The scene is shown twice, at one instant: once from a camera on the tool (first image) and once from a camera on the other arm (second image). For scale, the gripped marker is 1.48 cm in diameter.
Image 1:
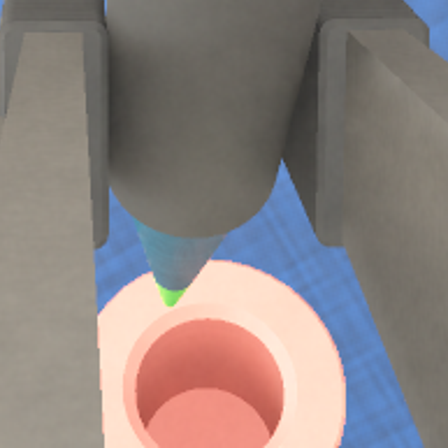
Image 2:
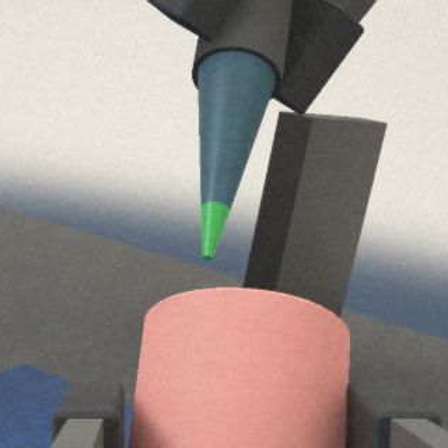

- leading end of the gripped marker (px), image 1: (169, 300)
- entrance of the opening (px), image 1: (209, 387)
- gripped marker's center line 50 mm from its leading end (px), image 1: (204, 56)
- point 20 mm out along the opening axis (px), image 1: (211, 321)
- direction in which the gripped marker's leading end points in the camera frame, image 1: [0.00, 0.59, 0.81]
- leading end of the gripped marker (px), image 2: (207, 257)
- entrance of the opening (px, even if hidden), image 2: (245, 330)
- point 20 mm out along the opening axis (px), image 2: (256, 206)
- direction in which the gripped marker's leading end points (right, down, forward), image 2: [-0.16, 0.90, -0.40]
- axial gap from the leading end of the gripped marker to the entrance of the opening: 11 mm
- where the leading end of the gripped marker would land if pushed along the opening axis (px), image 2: (200, 329)
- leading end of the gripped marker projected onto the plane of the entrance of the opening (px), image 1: (171, 338)

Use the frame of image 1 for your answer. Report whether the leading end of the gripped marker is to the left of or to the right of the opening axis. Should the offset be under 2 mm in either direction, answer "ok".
left

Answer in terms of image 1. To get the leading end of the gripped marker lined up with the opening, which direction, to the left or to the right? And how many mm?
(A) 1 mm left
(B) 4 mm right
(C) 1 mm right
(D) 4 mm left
B

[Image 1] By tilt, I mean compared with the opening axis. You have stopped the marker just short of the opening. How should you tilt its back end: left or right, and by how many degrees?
Left, 4°

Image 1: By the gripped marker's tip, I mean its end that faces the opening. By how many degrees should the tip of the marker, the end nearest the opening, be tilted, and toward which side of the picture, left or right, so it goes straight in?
4° to the right

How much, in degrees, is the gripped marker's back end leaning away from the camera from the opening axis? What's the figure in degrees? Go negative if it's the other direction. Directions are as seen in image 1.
0

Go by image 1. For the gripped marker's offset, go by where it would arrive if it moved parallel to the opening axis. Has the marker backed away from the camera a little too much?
Yes

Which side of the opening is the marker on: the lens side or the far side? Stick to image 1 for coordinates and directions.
the far side

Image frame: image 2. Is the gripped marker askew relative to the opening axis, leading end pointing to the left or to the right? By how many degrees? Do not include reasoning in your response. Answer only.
left, 3°

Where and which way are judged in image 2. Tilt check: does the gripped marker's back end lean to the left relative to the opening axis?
no
